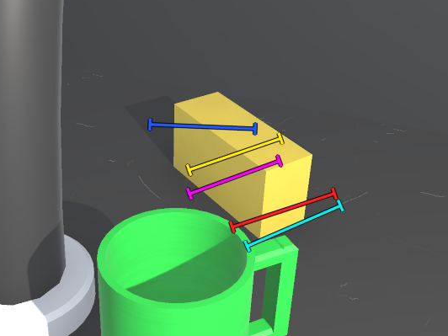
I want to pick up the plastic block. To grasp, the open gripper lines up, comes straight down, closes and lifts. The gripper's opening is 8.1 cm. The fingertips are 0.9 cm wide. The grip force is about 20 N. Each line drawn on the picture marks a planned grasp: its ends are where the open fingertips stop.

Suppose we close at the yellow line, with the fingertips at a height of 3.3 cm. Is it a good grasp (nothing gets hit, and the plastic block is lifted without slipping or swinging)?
Yes
